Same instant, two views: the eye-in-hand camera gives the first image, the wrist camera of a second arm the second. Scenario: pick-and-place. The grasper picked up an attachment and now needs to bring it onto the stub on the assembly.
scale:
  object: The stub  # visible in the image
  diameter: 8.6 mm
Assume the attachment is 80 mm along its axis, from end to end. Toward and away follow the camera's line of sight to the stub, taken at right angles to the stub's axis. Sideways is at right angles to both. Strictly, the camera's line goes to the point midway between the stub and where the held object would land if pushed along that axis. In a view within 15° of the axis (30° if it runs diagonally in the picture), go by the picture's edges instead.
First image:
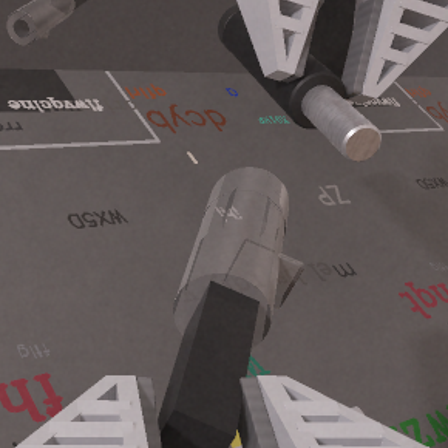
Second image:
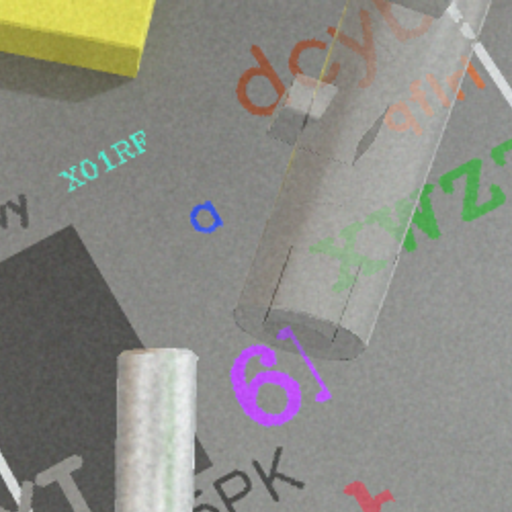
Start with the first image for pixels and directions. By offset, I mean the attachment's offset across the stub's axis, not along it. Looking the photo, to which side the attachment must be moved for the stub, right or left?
Right
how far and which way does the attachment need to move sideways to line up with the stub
25.6 mm right
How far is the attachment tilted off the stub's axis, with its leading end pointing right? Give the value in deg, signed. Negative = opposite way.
15
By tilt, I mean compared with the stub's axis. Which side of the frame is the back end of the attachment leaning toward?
Left
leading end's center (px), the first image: [248, 203]
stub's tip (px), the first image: [362, 144]
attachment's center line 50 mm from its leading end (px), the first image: [218, 327]
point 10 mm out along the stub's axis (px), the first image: [381, 162]
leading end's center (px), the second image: [297, 335]
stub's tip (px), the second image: [157, 351]
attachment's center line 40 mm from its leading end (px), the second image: [407, 31]
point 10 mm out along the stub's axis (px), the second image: [159, 256]
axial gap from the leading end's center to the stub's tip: 3.7 mm
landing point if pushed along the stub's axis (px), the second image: [295, 365]
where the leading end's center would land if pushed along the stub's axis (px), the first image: [244, 196]
